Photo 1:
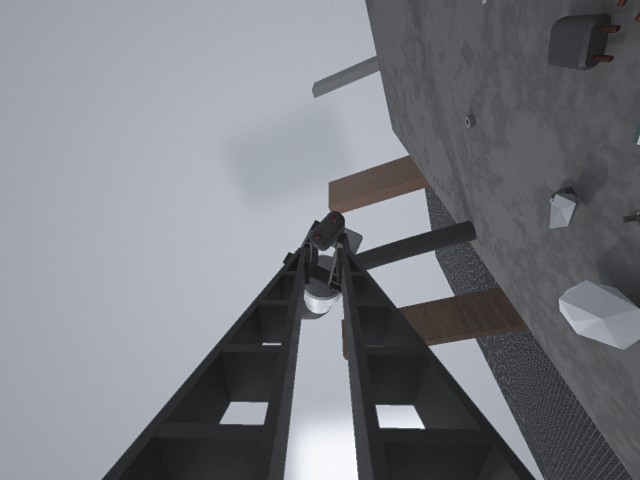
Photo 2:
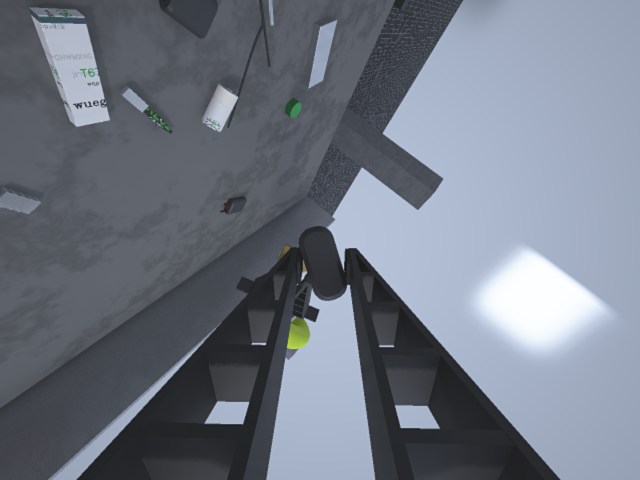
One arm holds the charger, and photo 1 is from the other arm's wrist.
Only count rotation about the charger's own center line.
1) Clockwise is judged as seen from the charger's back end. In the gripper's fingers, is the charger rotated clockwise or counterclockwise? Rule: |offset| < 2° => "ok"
Counterclockwise

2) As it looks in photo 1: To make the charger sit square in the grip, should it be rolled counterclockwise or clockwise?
Counterclockwise

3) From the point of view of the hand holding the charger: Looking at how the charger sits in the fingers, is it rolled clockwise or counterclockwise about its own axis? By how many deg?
Counterclockwise, 17.9°
